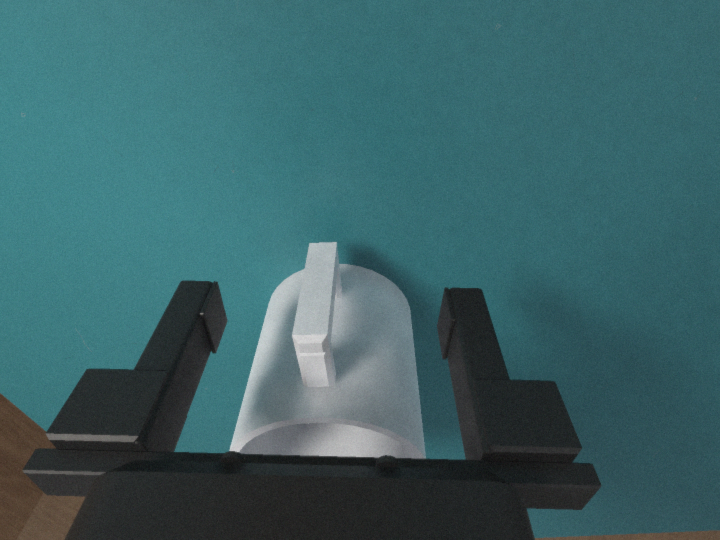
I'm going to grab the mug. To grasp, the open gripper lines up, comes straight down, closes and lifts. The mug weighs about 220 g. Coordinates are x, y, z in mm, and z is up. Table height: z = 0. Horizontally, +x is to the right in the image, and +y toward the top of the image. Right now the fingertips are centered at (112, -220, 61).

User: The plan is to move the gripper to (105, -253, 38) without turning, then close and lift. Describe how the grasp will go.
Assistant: It's held firmly, and lifts cleanly.

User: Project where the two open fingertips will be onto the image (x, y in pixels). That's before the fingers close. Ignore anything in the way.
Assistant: (234, 318) and (407, 323)

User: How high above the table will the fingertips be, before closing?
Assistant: 38 mm
